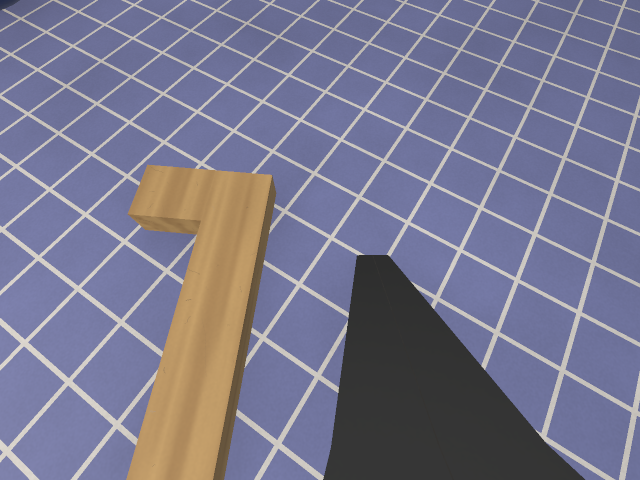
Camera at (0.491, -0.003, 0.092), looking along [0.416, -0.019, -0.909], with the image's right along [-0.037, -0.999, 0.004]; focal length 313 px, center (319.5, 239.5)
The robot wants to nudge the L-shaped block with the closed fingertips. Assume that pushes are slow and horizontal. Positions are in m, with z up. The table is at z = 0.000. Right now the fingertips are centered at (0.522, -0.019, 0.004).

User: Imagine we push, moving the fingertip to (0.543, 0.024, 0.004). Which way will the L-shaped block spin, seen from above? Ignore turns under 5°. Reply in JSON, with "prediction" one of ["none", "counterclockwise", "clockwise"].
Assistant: {"prediction": "counterclockwise"}

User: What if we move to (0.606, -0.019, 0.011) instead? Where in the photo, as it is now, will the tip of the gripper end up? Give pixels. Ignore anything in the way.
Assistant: (350, 57)

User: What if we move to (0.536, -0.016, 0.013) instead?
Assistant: (358, 211)

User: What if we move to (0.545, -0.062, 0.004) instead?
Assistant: (491, 196)

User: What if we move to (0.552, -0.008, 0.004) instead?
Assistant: (328, 182)

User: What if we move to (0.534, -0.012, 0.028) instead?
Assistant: (349, 186)
